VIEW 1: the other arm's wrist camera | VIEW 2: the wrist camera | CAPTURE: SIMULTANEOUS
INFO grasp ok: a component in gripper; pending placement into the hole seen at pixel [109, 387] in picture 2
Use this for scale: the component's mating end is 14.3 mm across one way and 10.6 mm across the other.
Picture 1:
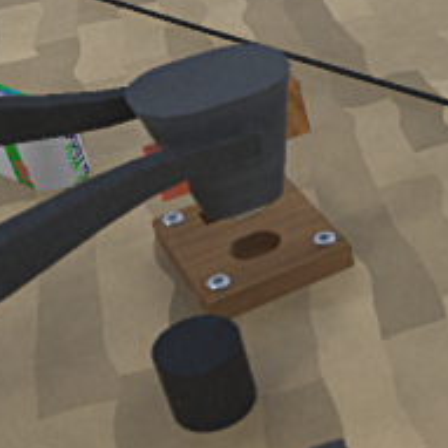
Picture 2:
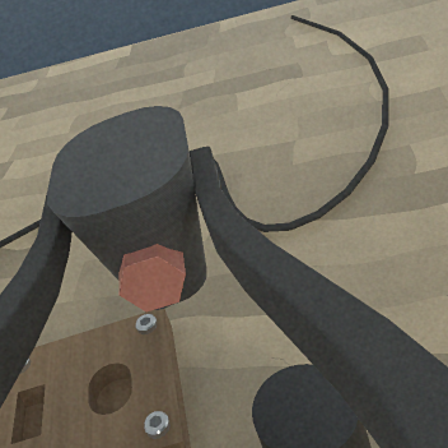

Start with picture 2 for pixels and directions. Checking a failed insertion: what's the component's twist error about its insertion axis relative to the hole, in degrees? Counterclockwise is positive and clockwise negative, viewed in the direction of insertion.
-3°

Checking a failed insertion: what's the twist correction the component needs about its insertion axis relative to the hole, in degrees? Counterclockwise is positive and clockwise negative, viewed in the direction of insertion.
3°

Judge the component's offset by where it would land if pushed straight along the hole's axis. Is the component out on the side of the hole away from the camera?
No

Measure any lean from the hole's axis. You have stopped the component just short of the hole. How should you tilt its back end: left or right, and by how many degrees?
Right, 2°

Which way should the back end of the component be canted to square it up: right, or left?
It should be canted right.

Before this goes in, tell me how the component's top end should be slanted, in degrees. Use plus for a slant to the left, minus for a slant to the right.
-2°

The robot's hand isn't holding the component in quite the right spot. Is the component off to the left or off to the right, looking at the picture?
It's off to the right.

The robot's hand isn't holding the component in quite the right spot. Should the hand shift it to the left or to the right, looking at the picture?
It should shift it to the left.

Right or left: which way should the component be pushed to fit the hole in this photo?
It should be pushed to the left.
